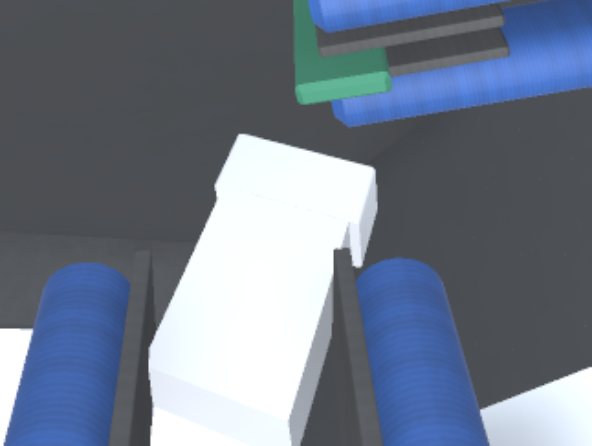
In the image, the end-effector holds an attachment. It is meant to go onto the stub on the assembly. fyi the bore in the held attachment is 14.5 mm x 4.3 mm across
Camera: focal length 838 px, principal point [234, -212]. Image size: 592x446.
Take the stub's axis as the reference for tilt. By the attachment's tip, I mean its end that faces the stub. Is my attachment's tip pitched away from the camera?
No.

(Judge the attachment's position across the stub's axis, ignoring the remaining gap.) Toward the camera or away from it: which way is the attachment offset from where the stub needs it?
Away

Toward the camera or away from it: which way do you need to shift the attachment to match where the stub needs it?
Toward

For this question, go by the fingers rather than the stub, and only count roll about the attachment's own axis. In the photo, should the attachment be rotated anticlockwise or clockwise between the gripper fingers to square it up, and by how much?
It should be rotated 6° clockwise between the fingers.

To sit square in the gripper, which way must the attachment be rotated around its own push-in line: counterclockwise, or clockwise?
It must be rotated clockwise, by 6 degrees.

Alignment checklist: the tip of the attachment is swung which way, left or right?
right

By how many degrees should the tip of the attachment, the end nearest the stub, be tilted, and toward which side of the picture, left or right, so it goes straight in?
20° to the left

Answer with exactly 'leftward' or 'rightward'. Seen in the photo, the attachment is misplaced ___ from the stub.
leftward

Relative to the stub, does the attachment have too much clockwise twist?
Yes.

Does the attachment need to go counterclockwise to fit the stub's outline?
Yes

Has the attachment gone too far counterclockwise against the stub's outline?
No
